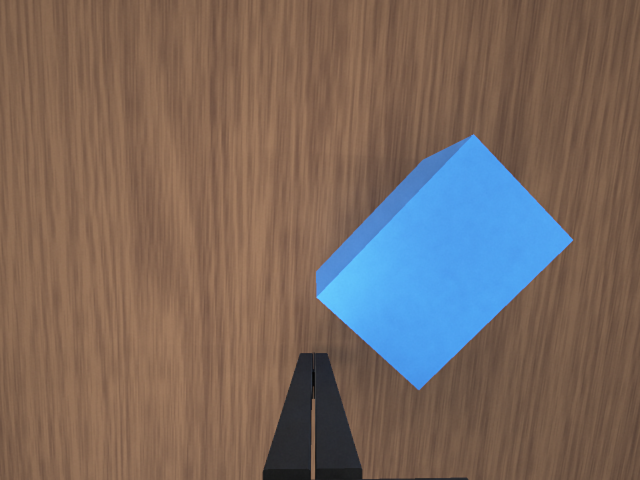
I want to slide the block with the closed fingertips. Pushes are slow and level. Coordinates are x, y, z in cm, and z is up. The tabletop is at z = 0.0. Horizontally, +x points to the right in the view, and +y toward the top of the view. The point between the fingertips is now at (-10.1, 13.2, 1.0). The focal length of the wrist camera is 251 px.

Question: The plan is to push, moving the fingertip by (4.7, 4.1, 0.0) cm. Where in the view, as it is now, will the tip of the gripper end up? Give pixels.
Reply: (401, 289)

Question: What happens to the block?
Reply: It slides, and turns counterclockwise by about 15° (seen from above).

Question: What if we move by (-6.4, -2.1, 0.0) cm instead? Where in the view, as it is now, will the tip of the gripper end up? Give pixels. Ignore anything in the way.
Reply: (195, 402)
